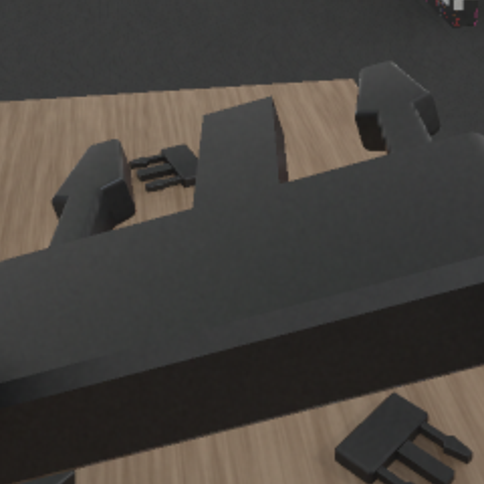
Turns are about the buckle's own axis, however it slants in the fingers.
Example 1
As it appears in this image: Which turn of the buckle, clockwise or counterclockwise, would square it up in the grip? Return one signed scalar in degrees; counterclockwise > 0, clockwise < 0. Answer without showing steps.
-17

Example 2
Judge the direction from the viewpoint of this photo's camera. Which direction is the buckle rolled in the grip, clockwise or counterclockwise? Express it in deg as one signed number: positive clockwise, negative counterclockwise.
-17
